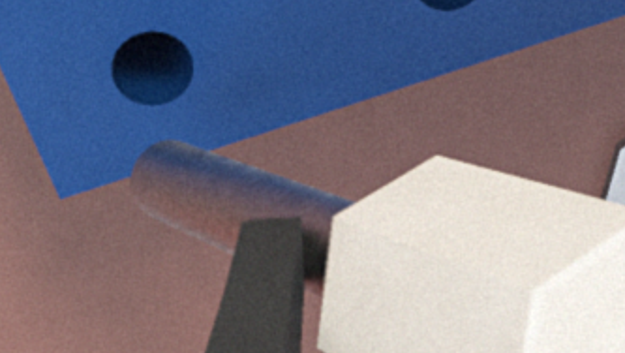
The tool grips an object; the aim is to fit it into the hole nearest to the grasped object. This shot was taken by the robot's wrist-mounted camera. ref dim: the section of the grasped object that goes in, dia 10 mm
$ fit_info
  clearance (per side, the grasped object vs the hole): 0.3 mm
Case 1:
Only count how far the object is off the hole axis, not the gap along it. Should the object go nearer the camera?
Yes
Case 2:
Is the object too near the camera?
No
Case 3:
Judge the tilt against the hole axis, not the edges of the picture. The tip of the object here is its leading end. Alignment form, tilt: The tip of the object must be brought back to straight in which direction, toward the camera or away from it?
The tip must be brought back 15° toward the camera.
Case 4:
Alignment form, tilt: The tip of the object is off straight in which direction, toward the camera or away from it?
The tip is off straight by 15° away from the camera.
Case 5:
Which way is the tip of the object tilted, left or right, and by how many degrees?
Left, 22 degrees
